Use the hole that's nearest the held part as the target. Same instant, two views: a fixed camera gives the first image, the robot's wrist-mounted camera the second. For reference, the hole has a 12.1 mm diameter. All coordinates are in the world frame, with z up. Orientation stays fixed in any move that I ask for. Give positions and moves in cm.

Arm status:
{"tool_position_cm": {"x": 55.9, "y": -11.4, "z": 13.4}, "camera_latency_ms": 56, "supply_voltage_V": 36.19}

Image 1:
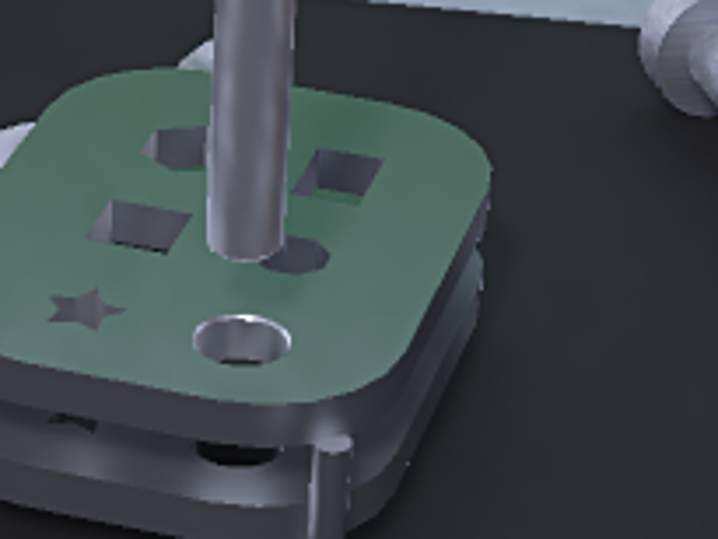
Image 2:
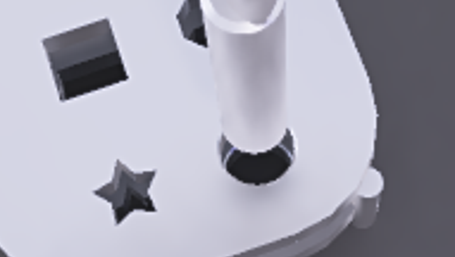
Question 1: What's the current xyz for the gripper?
{"x": 55.9, "y": -11.4, "z": 13.4}
